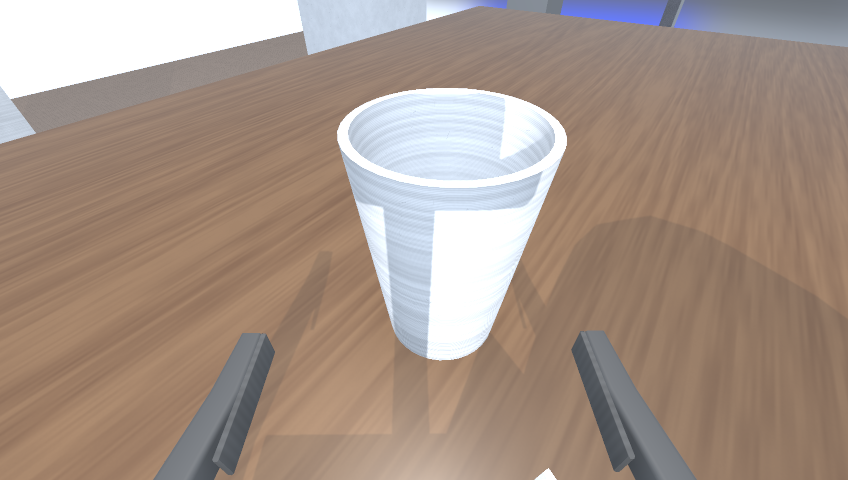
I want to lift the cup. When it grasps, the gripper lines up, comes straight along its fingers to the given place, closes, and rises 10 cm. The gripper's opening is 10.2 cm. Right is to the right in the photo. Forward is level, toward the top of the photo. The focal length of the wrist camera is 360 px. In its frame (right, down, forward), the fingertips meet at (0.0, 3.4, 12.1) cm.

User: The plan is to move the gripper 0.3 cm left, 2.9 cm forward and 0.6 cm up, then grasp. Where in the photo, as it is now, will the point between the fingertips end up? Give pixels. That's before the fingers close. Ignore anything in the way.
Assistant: (415, 266)

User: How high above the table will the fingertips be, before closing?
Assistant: 5.6 cm

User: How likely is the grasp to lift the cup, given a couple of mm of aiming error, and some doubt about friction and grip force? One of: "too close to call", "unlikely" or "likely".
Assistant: unlikely

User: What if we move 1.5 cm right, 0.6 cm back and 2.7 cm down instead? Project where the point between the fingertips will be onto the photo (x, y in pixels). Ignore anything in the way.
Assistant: (462, 394)

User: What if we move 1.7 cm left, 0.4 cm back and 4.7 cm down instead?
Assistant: (382, 413)
